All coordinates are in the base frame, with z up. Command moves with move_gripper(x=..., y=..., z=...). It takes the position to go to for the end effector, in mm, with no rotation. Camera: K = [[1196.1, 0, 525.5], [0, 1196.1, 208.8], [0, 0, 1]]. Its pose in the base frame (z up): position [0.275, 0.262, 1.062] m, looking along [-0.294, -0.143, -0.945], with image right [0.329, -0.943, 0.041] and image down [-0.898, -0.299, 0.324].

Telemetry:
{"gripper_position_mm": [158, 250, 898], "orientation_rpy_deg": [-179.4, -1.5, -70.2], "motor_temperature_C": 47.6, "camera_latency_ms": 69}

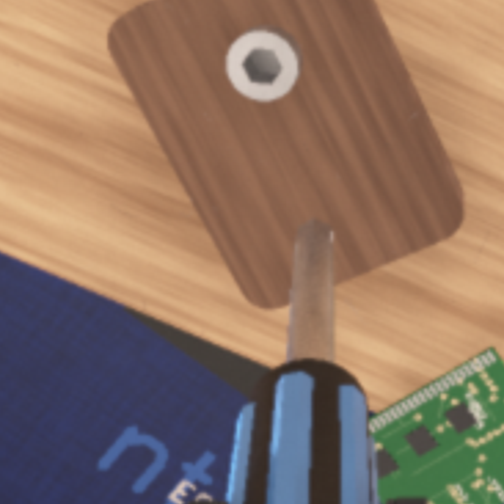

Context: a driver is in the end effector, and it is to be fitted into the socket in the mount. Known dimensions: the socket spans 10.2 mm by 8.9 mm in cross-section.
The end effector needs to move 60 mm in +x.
move_gripper(x=218, y=250, z=898)
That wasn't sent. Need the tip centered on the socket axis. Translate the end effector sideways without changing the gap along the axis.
move_gripper(x=193, y=275, z=898)
